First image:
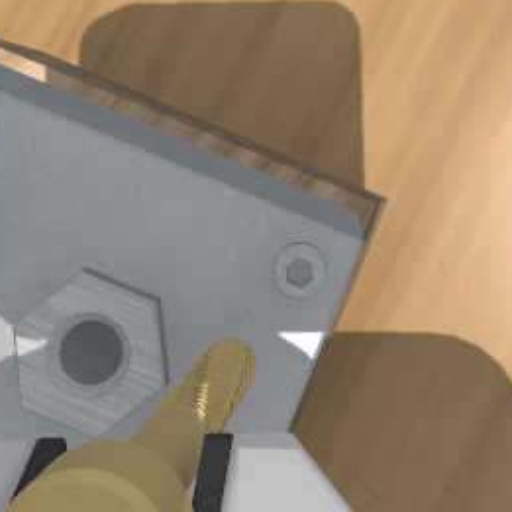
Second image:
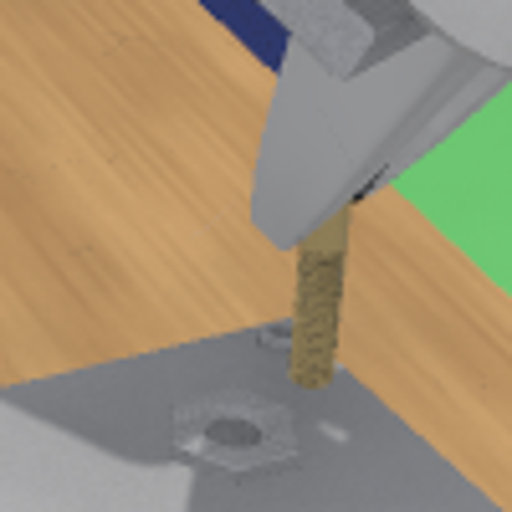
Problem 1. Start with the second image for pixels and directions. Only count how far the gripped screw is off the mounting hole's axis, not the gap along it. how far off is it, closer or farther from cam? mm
farther, 13.0 mm
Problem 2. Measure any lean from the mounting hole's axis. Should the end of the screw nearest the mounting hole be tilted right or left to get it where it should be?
left
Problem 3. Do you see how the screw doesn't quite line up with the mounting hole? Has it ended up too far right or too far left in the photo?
It's ended up too far right.
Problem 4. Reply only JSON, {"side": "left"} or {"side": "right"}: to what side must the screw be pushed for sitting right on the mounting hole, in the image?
{"side": "left"}
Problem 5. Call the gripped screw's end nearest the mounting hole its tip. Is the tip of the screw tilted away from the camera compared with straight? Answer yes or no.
yes
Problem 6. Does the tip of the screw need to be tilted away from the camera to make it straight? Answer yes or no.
no
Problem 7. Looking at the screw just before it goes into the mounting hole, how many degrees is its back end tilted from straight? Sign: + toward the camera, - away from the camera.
+4°
